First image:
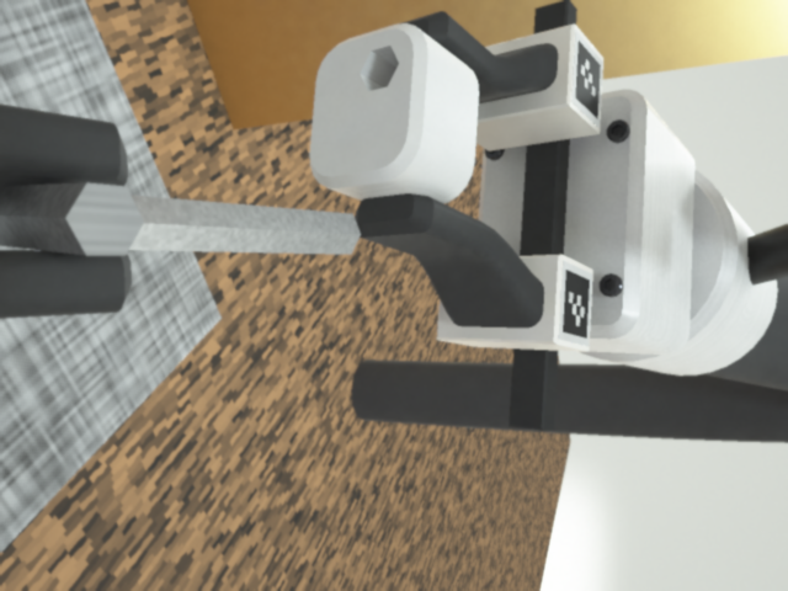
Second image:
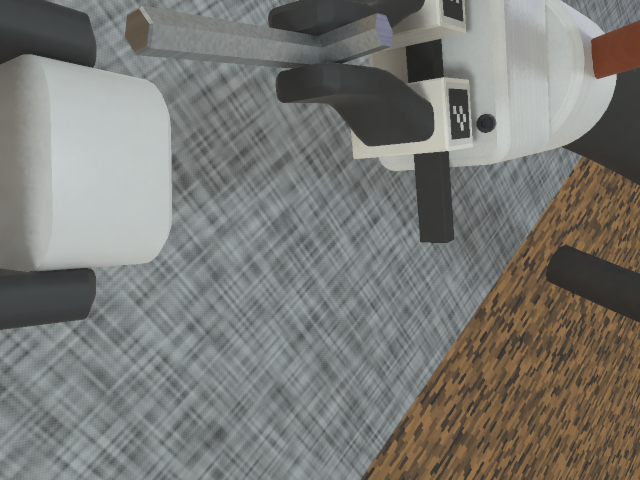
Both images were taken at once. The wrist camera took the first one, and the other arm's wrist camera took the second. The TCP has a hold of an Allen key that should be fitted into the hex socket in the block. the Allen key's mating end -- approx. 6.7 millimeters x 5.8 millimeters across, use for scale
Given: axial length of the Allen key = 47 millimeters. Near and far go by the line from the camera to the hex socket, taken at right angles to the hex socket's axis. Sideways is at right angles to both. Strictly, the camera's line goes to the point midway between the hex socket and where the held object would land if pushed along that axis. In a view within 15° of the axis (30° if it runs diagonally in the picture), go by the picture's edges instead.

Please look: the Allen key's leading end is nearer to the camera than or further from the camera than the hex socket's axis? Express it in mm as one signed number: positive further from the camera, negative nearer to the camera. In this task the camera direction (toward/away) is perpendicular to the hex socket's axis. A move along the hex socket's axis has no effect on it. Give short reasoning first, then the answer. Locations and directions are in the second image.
The second image: tip at (136, 30), hex socket at (144, 209)
The first image: tip at (345, 233), hex socket at (379, 68)
Let g be the gap along the axis, d the offset away from the second image's camera, and s the offset downward in the second image
s ≈ -23.9 mm
In the second image it looks -1.0 mm out along the axis: 0.84 g - 0.54 d - 0.1 s = -1.0
In the first image it looks -7.6 mm out along the axis: 0.72 g + 0.48 d + 0.51 s = -7.6
Solving: g = 1.1 mm, d = 7.9 mm
Final answer: 7.9
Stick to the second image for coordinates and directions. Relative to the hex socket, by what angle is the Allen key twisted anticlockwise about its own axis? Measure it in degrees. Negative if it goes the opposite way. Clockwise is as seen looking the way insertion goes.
-6
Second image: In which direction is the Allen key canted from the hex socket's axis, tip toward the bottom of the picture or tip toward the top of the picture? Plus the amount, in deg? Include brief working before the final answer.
Tip at (136, 30)
30 mm back along its center line: (275, 48)
If it were straight, that would be at (284, 73)
The difference has a component of 24.7 px toward the top of the picture
At about 5.71 px/mm, that's 24.7 / 5.71 = 4.3 mm
Its back end leans asin(4.3 / 30) = 8° that way, so its tip points toward the bottom of the picture
Final answer: down, 8°
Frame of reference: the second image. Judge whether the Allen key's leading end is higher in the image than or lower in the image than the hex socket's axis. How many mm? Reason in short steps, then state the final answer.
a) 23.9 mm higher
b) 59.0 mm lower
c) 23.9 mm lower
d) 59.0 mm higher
Tip at (136, 30), hex socket at (144, 209)
Gap along the axis ≈ 1.1 mm
Pushed straight in, it lands at (129, 28)
Its miss has a component of 177.0 px toward the top of the picture
Scale that way ≈ 7.41 px/mm
Offset = 177.0 / 7.41 = 23.9 mm
Final answer: a
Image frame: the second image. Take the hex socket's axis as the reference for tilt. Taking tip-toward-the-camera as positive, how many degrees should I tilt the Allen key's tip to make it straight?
-5 degrees
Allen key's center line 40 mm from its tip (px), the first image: (67, 219)
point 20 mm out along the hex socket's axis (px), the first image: (280, 5)
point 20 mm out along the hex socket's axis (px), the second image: (251, 211)
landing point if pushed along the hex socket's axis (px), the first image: (350, 235)
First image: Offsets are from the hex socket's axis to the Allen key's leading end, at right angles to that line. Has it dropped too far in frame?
Yes
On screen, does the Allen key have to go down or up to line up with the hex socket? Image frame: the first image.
Up
